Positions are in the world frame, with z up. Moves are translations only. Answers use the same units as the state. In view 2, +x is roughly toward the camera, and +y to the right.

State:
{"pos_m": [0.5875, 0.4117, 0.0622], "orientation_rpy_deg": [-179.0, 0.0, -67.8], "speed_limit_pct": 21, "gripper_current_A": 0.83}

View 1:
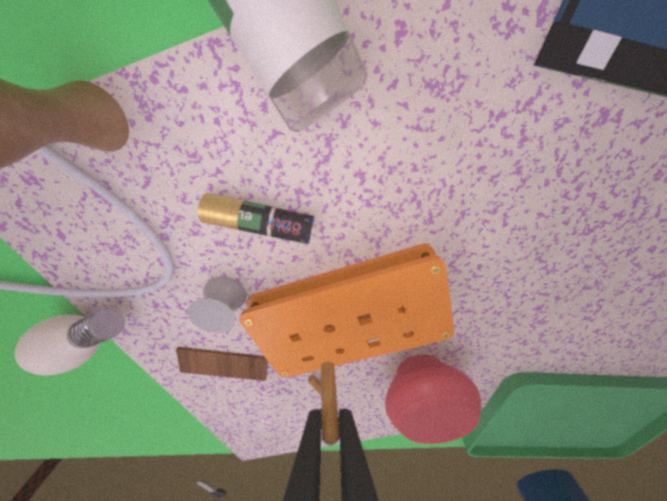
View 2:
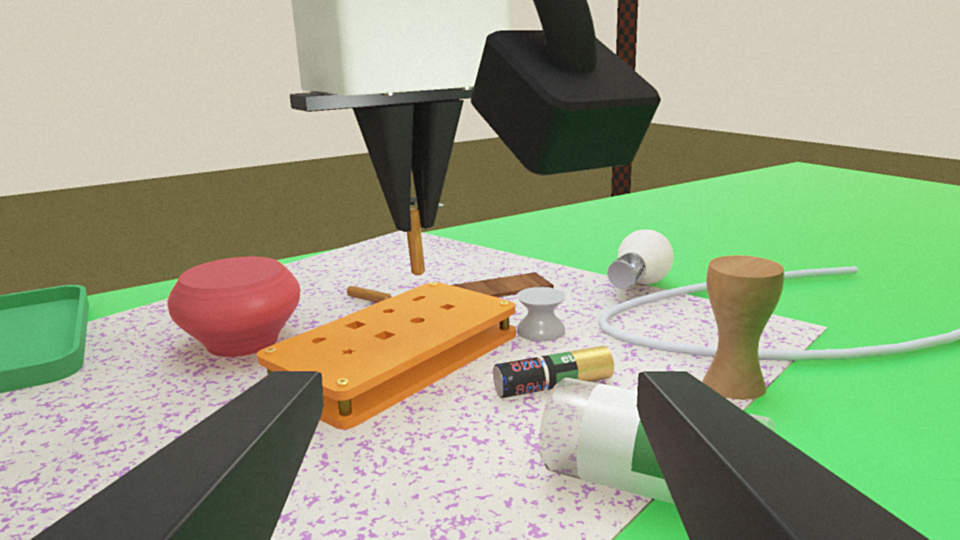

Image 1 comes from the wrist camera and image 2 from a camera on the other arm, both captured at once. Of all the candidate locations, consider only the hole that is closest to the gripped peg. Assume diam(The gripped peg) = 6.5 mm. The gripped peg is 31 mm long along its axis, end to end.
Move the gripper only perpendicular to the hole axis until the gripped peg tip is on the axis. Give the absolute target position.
[0.5856, 0.4100, 0.0622]

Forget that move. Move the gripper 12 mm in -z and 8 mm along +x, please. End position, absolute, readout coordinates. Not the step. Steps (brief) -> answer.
Now at [0.5875, 0.4117, 0.0622]
Move by [0.0080, 0.0000, -0.0120]
x: 0.5875 + 0.0080 = 0.5955
y: 0.4117 + 0.0000 = 0.4117
z: 0.0622 - 0.0120 = 0.0502
Final answer: [0.5955, 0.4117, 0.0502]

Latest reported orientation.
[-179.0, 0.0, -67.8]
